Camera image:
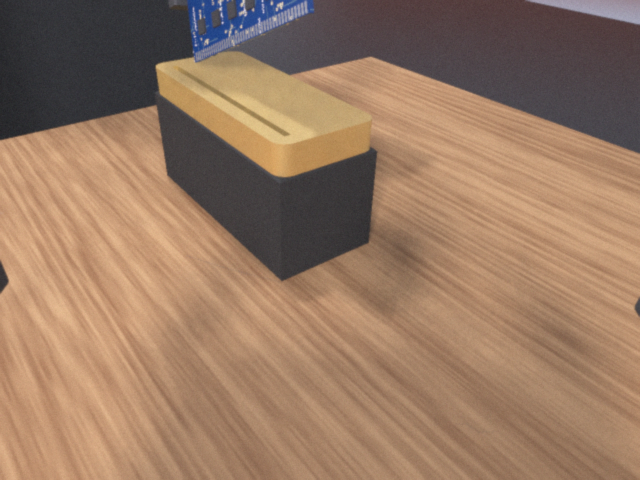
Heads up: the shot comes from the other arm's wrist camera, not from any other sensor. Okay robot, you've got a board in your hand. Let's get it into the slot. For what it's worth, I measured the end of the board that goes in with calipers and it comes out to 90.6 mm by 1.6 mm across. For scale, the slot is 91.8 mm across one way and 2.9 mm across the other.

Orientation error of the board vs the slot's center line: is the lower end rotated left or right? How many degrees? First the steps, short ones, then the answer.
Lower end at (244, 42)
10 mm back along its center line: (241, 15)
If it were straight, that would be at (243, 15)
The difference has a component of 1.2 px left
At about 2.65 px/mm, that's 1.2 / 2.65 = 0.5 mm
Its top leans asin(0.5 / 10) = 3° that way, so its lower end points right
=> 3° right

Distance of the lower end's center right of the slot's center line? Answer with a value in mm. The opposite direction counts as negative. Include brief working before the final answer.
Lower end at (244, 42), slot at (223, 96)
Gap along the axis ≈ 20.5 mm
Pushed straight in, it lands at (247, 93)
Its miss has a component of 23.7 px right
Scale that way ≈ 2.49 px/mm
Offset = 23.7 / 2.49 = 9.5 mm
=> +9.5

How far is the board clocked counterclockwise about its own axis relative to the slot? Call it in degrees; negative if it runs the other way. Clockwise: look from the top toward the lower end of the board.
0

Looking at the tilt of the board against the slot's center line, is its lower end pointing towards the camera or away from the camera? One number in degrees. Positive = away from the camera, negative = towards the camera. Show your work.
If it were straight, the board would be seen about 75° from end-on
It's seen about 101° from end-on
Its top leans 101 - 75 = 26° away from the camera, so its lower end points towards the camera
=> -26
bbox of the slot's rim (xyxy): [172, 66, 289, 135]
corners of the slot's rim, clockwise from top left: (172, 67), (178, 66), (289, 133), (282, 135)
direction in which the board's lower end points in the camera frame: [0.09, 0.98, 0.17]
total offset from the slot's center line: 9.7 mm
